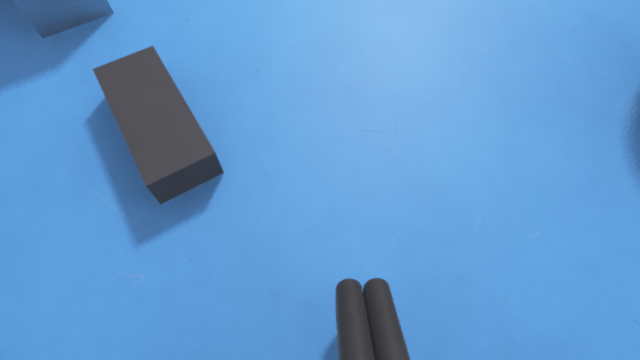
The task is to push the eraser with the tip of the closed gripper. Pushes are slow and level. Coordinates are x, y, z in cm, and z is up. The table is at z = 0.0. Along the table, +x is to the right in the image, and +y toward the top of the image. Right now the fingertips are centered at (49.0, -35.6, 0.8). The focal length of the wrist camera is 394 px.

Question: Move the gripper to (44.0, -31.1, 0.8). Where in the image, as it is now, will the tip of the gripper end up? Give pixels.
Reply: (201, 157)

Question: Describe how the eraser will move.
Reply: It slides along with almost no turn.

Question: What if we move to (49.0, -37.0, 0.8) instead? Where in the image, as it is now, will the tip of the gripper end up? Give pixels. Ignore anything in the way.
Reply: (364, 351)
